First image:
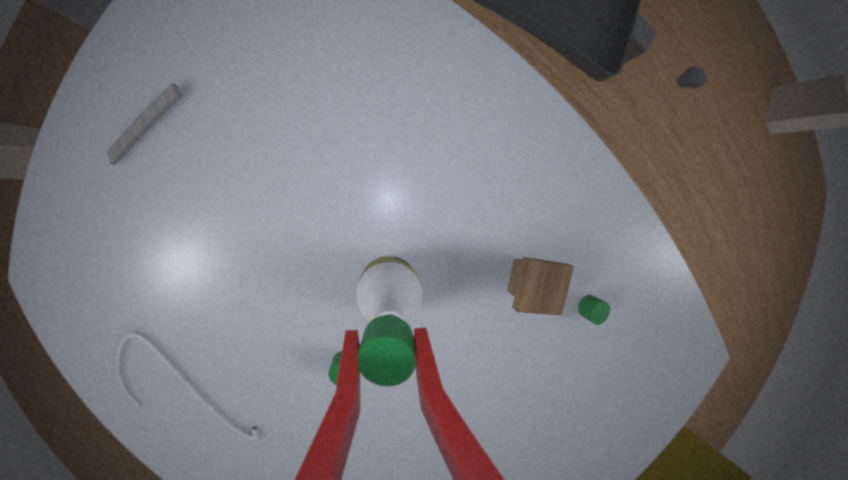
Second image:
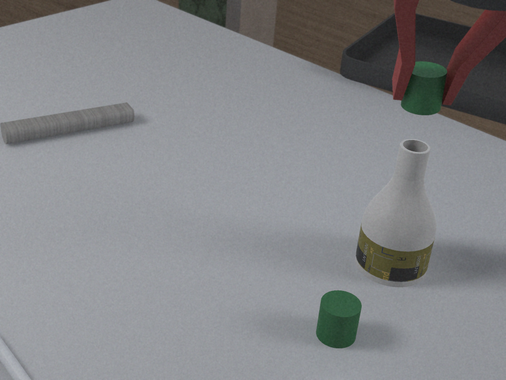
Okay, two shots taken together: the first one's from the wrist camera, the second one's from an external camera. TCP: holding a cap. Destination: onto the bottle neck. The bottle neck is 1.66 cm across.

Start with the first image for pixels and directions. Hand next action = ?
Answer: Tilt the cap's back end 2 deg right, pivoting on its leading end. Shift the cap 0.7 mm right and 4.1 mm away from the camera. Then push it straight on.
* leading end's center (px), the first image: (388, 337)
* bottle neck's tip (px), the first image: (389, 326)
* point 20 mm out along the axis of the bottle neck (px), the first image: (390, 344)
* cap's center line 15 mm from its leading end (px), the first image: (386, 354)
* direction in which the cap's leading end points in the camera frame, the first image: [-0.07, -0.10, 0.99]
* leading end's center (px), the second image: (420, 106)
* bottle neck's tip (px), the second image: (415, 145)
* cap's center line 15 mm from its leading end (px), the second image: (424, 80)
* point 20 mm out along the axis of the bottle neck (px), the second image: (422, 112)
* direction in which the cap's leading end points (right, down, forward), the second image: [-0.03, 0.85, 0.53]
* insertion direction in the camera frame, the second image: [-0.07, 0.85, 0.53]
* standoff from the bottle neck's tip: 21.5 mm
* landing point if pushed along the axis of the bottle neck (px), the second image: (413, 142)
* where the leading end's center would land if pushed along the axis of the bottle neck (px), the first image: (388, 319)
